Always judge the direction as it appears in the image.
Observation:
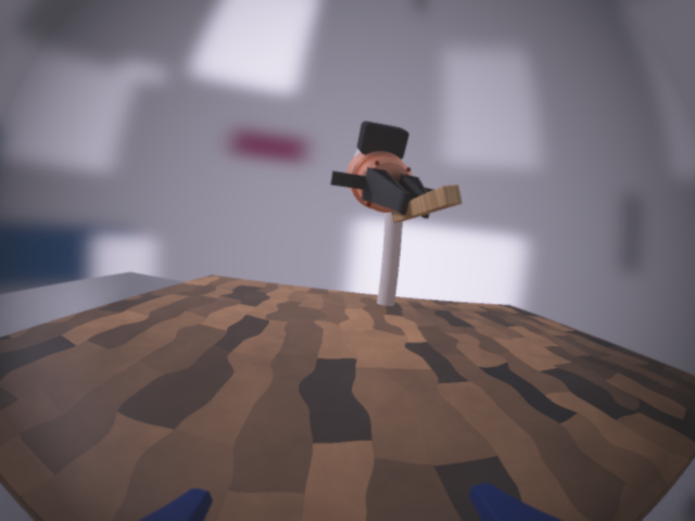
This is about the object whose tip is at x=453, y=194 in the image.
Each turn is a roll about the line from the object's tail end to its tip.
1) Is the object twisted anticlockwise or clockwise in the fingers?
anticlockwise
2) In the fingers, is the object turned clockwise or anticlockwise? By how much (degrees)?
anticlockwise, 16.3°
